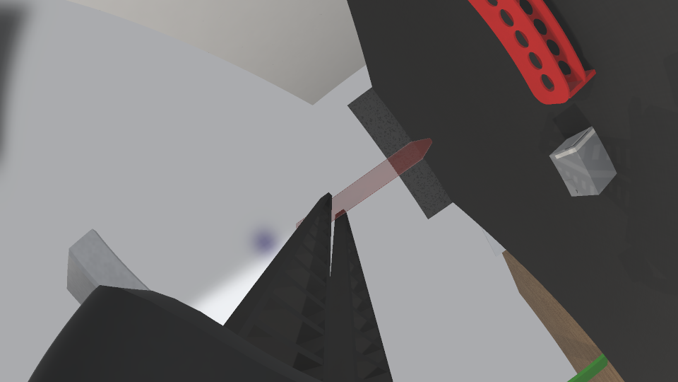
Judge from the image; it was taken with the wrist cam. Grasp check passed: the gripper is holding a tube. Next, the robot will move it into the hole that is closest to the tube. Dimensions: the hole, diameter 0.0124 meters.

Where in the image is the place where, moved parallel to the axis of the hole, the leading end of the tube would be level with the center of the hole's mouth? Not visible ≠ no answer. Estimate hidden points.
(538, 61)
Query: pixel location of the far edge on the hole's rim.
(530, 64)
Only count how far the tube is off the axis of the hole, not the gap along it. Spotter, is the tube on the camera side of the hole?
Yes
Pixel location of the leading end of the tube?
(430, 140)
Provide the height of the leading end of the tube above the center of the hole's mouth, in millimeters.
89.9
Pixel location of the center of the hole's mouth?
(534, 61)
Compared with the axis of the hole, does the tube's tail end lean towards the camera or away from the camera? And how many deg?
0.0 deg
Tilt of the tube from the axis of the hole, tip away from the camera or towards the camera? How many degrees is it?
0.0 deg
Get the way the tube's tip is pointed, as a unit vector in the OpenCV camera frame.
[0.79, -0.56, -0.25]
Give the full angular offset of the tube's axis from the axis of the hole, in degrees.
0.0
